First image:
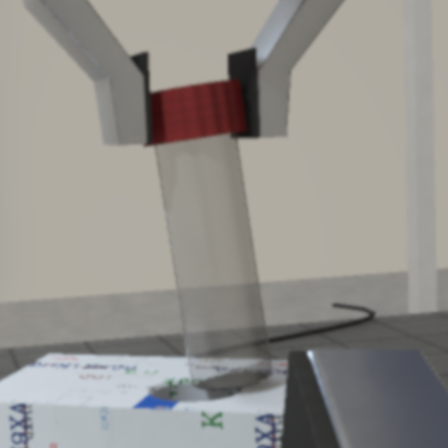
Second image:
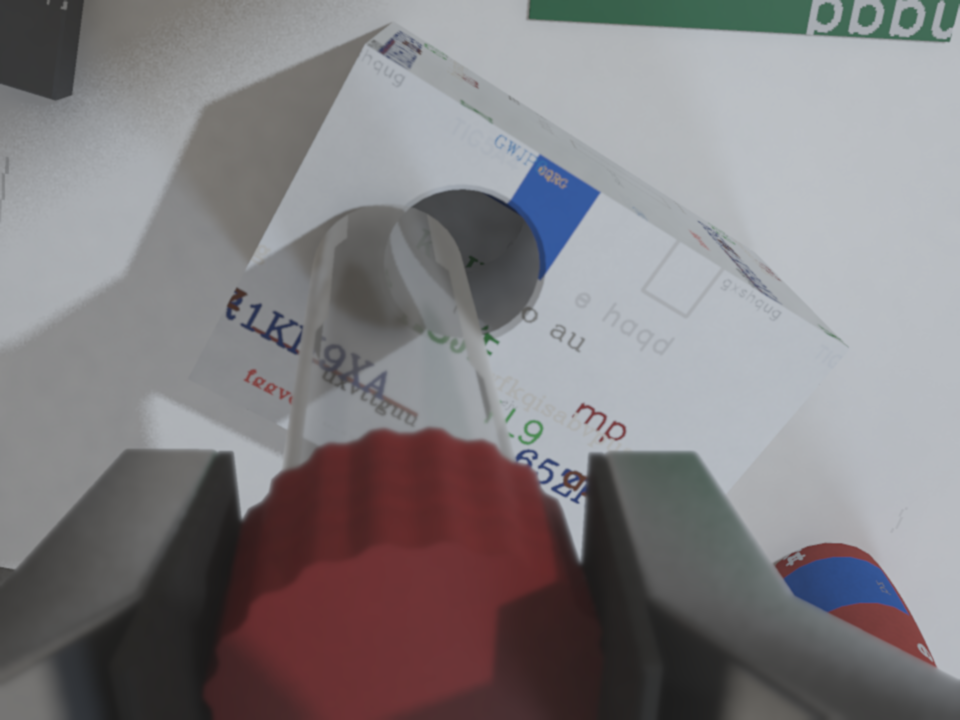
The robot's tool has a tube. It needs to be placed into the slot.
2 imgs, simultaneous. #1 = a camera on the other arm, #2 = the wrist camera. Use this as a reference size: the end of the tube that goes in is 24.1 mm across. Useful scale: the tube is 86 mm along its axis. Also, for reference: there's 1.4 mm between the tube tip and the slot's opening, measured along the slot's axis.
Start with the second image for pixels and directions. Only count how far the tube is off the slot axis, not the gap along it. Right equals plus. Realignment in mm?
11 mm

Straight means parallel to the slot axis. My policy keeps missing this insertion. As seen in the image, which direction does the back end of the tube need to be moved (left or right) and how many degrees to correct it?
Left, 6 degrees

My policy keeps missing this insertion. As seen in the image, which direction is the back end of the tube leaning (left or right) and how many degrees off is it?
Right, 6 degrees

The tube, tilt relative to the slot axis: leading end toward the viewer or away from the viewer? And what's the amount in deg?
toward, 2°

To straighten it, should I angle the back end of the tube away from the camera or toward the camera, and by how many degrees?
Toward the camera, 2 degrees

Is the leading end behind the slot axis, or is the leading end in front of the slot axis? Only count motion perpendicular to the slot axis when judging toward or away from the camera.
behind

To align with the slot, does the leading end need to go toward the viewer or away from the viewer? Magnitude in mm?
toward, 2 mm

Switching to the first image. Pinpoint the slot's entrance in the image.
(194, 389)

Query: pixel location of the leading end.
(232, 380)

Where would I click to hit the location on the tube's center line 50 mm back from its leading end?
(206, 213)

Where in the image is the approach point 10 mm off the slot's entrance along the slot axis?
(193, 356)

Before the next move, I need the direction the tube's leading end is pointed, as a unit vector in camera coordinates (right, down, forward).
[0.16, 0.98, 0.08]

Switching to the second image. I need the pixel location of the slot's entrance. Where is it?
(461, 268)

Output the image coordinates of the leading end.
(388, 274)

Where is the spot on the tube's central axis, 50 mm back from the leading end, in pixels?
(398, 441)

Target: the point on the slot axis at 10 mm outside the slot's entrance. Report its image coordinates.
(461, 288)

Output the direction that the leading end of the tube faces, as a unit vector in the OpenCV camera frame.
[-0.11, -0.46, 0.88]

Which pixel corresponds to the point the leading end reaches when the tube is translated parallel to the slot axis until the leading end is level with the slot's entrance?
(389, 272)

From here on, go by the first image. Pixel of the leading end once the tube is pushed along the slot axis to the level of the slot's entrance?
(232, 385)
